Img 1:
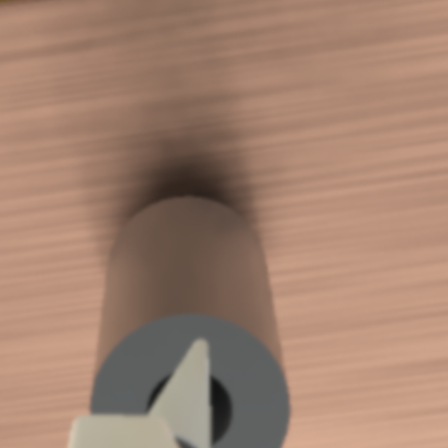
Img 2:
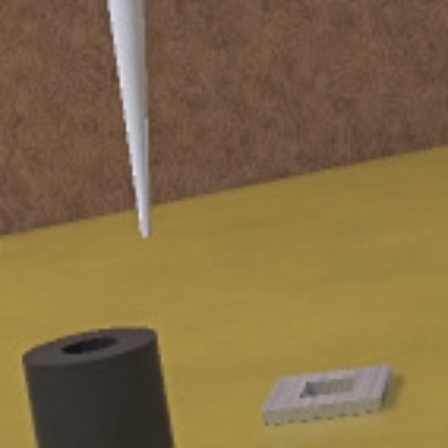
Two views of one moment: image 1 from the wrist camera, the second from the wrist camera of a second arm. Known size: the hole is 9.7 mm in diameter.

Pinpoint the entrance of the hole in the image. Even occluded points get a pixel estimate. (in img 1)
[189, 411]
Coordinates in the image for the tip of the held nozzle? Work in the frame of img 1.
[200, 346]
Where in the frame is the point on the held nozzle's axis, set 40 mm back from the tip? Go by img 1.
[175, 436]
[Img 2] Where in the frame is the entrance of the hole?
[89, 345]
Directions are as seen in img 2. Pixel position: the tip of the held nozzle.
[146, 236]
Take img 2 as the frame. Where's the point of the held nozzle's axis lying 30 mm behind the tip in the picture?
[131, 63]
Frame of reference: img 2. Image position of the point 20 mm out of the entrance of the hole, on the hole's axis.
[71, 231]
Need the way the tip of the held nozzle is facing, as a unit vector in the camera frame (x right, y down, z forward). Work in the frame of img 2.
[0.08, 1.00, 0.02]
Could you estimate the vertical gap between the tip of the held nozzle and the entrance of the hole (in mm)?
16.6 mm
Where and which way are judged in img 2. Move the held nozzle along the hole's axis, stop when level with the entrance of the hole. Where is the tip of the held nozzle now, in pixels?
[161, 329]
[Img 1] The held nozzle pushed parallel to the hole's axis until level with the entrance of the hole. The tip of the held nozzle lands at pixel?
[198, 304]
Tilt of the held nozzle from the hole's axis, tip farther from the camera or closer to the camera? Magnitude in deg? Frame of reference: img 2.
closer, 4.8°
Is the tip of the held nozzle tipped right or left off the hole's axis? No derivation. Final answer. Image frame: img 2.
left
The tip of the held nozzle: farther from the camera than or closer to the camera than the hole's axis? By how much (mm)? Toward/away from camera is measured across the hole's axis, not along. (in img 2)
farther, 1.8 mm
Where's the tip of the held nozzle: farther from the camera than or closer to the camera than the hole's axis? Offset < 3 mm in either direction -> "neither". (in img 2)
neither
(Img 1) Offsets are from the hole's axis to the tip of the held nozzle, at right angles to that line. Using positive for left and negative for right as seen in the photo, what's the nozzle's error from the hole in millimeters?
-1.4 mm
